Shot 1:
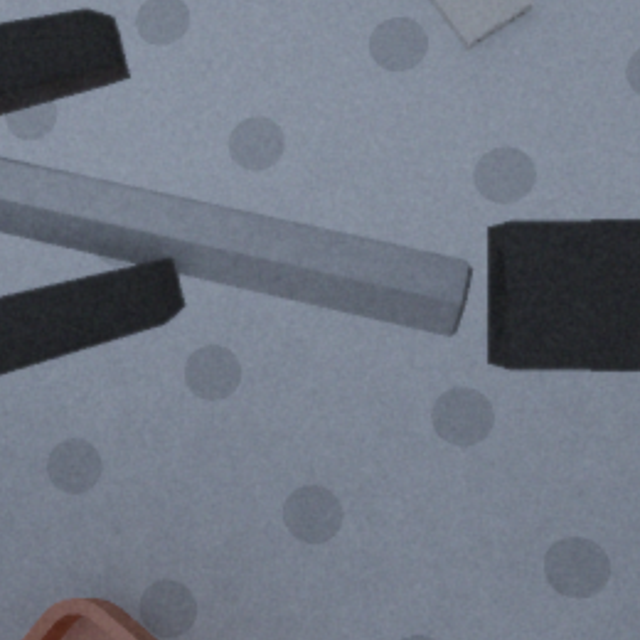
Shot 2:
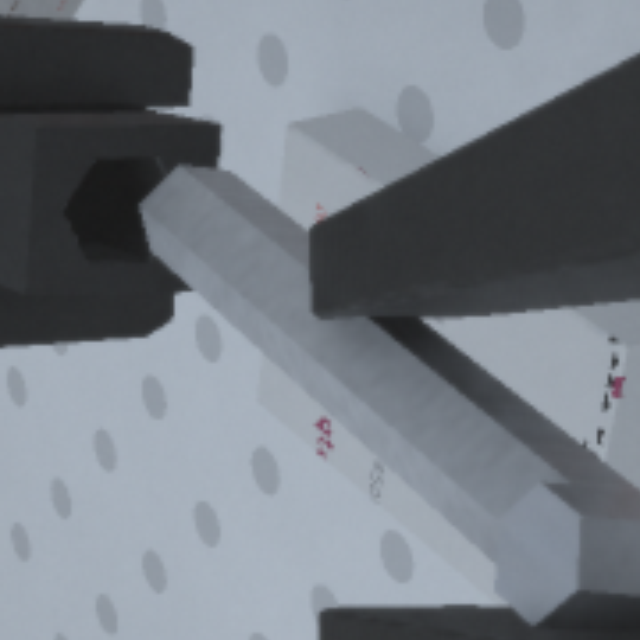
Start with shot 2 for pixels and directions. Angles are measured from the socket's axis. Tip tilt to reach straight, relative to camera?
4.8° away from the camera.

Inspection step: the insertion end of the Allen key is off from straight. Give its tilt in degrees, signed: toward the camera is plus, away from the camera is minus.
4.8°

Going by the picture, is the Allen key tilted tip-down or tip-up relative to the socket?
tip-up

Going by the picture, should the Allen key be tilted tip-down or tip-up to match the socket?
tip-down

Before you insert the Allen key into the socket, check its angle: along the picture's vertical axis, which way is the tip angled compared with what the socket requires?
Up

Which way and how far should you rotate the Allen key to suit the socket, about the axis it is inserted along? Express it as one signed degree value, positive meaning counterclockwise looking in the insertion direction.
+7.5°

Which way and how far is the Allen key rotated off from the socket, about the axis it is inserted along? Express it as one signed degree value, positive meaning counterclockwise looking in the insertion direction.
-7.5°

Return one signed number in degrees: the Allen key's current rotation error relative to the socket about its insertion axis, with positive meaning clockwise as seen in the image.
7.5

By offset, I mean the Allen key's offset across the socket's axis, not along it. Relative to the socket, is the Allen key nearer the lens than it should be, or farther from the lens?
Farther

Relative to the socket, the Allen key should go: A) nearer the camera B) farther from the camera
A

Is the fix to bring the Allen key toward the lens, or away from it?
Toward the lens, 2.5 mm.

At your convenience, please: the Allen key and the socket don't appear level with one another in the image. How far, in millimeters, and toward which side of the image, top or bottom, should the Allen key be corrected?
Toward the bottom, 1.0 mm

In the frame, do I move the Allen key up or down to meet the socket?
down
